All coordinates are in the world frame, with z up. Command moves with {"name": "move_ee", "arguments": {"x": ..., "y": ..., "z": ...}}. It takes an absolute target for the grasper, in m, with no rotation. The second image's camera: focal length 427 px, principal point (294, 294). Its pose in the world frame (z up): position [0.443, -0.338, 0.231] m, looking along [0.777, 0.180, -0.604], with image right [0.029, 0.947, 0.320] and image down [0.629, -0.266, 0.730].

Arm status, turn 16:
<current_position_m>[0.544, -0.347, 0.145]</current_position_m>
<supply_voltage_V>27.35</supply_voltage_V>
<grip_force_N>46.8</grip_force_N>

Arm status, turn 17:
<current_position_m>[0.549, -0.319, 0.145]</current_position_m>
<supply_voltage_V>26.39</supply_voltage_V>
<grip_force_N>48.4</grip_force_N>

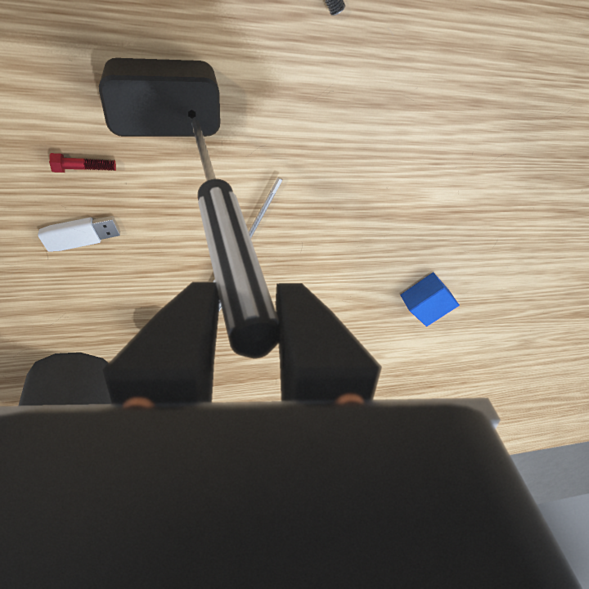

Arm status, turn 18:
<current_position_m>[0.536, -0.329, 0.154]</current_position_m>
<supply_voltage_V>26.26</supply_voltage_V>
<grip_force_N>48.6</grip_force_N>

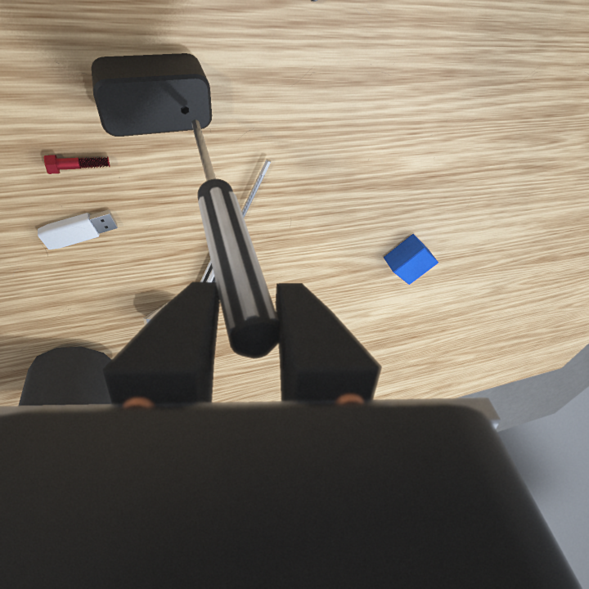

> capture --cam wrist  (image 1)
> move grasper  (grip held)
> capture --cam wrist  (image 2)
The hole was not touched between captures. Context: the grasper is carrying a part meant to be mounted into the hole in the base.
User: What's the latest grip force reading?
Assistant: 48.6 N
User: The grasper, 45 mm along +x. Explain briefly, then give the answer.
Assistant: Now at [0.536, -0.329, 0.154]
Move by [0.045, 0.000, 0.000]
x: 0.536 + 0.045 = 0.581
y: -0.329 + 0.000 = -0.329
z: 0.154 + 0.000 = 0.154
Answer: {"name": "move_ee", "arguments": {"x": 0.581, "y": -0.329, "z": 0.154}}
